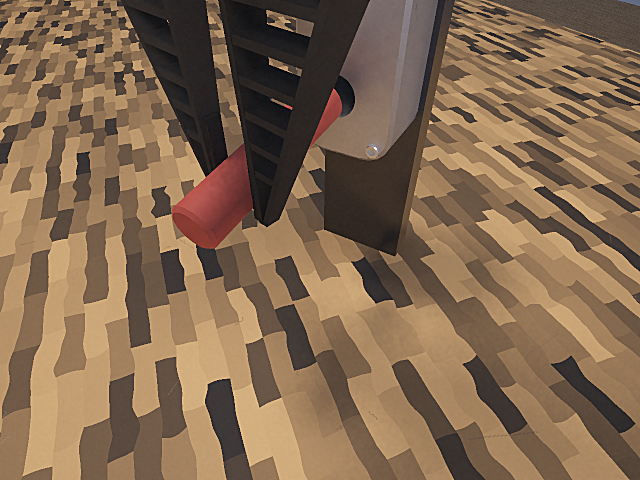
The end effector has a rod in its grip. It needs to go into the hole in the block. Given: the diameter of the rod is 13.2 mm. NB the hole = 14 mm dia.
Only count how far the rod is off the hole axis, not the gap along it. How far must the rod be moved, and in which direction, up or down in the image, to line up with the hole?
1.2 mm down
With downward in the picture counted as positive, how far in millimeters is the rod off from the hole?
-1.2 mm
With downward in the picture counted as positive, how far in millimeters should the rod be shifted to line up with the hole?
+1.2 mm
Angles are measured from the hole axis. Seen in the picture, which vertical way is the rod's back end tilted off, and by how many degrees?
Down, 4.7°
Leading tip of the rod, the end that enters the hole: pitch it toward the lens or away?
Away
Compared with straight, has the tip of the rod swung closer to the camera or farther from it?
closer
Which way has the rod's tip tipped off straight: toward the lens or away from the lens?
Toward the lens, by 7.8°.
